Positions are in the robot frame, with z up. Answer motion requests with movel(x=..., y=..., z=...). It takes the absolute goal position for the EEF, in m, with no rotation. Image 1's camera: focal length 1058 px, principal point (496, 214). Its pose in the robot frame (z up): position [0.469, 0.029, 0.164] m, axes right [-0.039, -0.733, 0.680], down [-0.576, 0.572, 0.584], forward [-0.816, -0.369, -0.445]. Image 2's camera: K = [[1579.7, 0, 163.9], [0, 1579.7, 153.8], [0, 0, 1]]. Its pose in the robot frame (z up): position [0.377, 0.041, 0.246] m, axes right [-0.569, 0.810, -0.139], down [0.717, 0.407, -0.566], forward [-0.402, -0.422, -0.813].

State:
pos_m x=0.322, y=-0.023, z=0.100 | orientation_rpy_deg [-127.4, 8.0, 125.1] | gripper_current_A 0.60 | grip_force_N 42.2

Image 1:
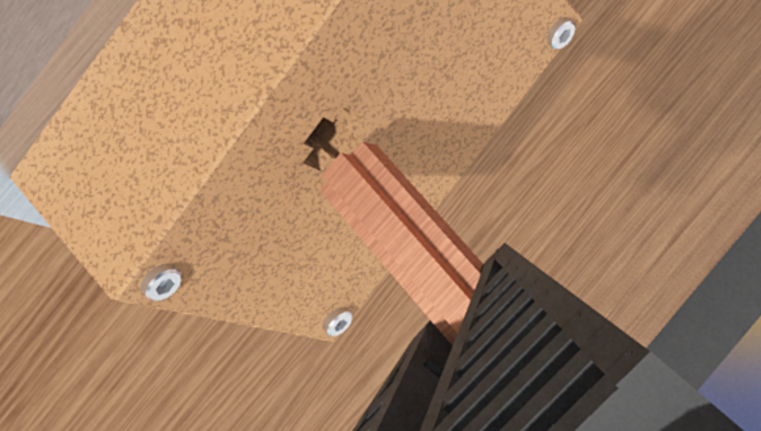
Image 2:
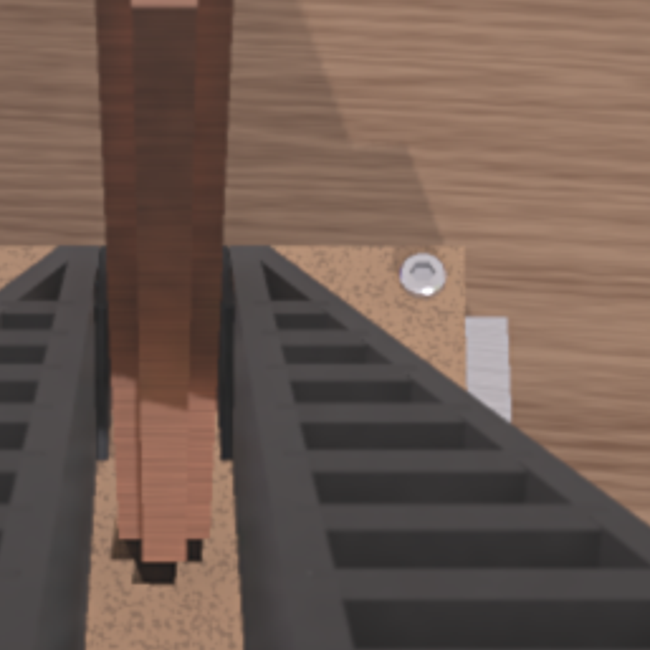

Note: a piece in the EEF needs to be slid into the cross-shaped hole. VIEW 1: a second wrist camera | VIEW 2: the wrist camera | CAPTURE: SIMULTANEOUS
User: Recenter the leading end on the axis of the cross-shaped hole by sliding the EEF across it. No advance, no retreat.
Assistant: movel(x=0.323, y=-0.024, z=0.100)

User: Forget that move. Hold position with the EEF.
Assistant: movel(x=0.322, y=-0.023, z=0.100)
